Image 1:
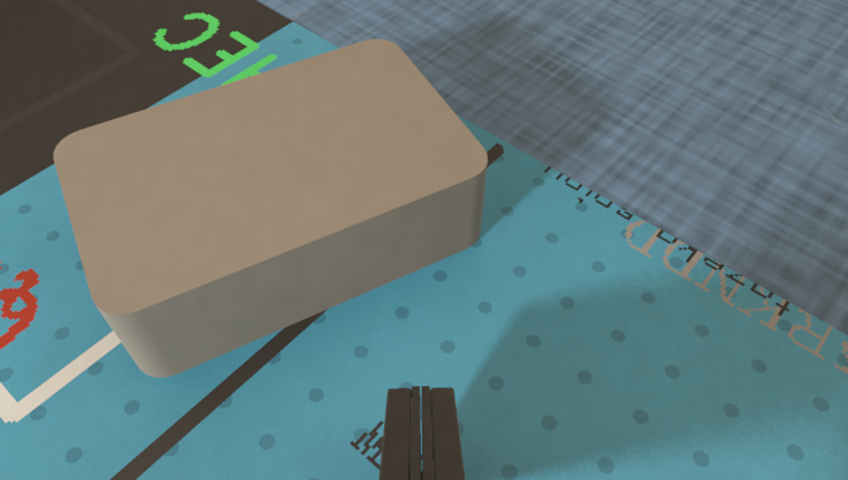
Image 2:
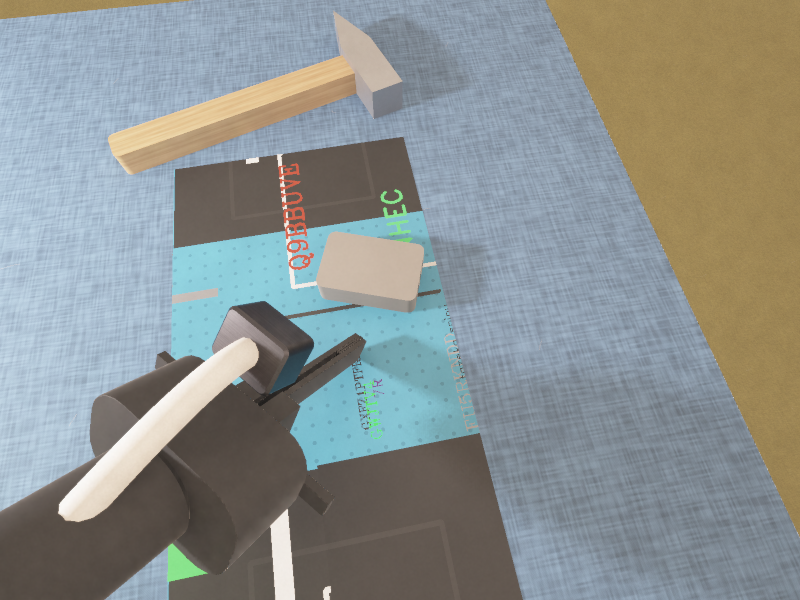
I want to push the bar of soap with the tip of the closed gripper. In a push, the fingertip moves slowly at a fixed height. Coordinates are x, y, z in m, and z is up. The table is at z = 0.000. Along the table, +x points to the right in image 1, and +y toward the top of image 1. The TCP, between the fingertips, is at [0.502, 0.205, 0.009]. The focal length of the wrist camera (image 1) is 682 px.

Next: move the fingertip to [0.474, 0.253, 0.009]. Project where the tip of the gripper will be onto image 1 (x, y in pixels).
[293, 222]

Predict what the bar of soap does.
It slides along with almost no turn.
